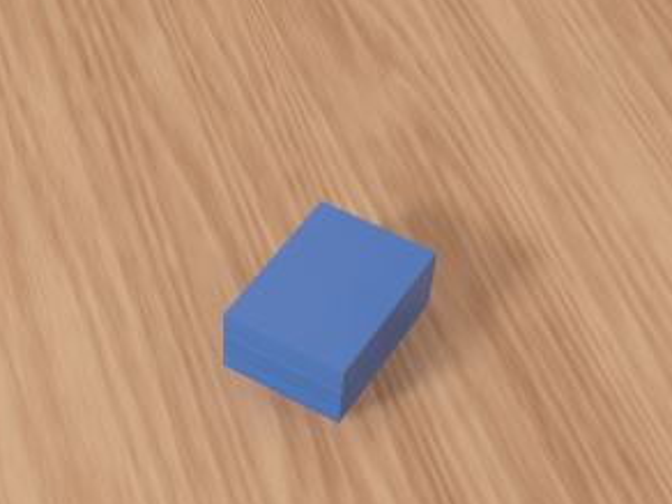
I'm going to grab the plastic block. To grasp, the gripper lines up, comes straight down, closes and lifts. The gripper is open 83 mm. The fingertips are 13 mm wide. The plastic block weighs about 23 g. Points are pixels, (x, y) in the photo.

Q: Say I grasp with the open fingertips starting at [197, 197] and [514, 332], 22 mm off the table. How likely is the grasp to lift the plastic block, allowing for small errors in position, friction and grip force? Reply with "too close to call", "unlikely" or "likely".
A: unlikely
